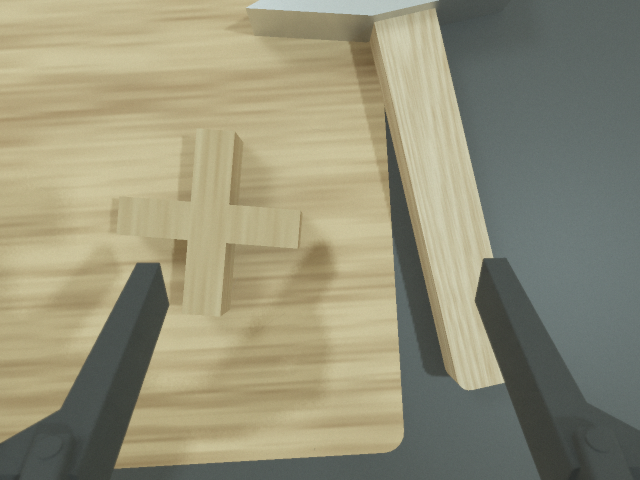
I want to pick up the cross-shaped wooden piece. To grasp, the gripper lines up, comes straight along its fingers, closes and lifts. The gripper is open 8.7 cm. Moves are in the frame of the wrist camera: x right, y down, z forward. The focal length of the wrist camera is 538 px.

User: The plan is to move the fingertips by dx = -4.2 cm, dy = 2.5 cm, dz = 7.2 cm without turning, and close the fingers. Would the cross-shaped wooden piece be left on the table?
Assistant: Yes
